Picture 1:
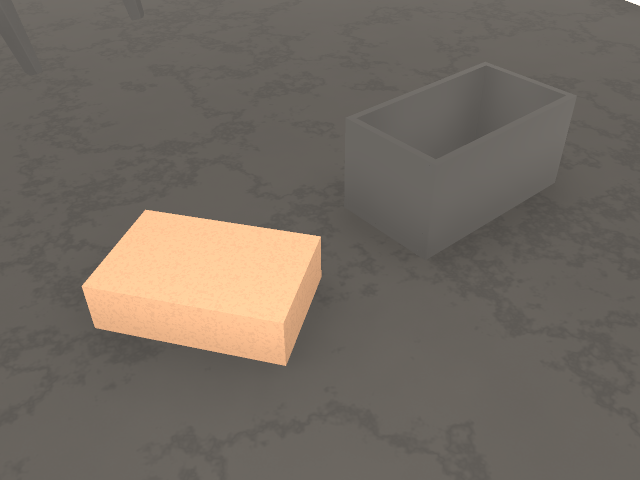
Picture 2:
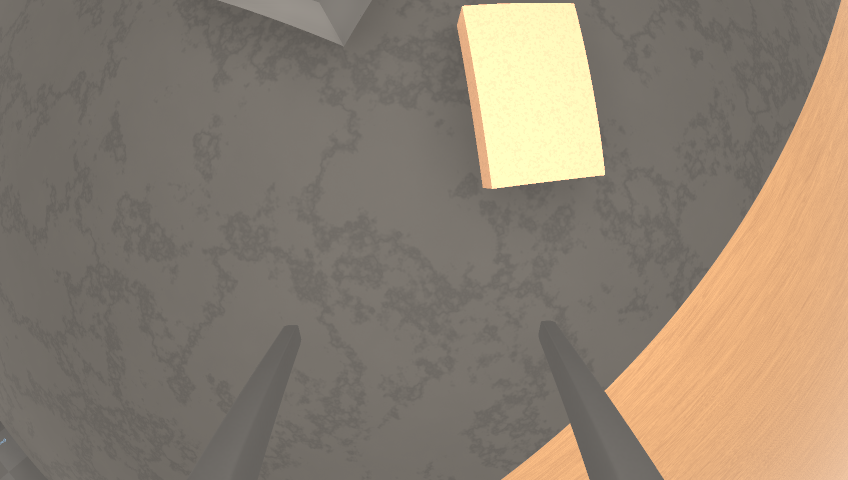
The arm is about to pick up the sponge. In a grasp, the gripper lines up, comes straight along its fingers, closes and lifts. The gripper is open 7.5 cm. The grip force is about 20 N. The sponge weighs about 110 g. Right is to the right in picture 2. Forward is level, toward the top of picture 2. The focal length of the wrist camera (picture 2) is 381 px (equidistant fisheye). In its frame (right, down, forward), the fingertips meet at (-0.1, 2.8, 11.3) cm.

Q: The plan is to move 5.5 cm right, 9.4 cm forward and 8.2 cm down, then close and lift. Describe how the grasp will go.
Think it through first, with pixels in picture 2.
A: Open fingertips: (454, 86) and (592, 94)
Their height above the table: 1.2 cm
Way in: clear.
The fingers overlap it by 1.5 cm from their tips.
Width at the pads: 6.0 cm
Once gripped, the pads press on it about 5° from head-on.
Weight: about 110 g
Center of mass: (530, 93)
The pads can hold that.
Answer: It's held firmly, and lifts cleanly.

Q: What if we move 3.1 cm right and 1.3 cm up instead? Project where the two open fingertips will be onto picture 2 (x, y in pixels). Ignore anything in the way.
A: (395, 353) and (642, 336)

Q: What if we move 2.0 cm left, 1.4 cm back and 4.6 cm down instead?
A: (290, 320) and (460, 320)

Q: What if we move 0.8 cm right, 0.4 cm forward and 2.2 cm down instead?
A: (338, 300) and (543, 296)

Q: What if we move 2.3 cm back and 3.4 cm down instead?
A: (328, 353) and (509, 350)
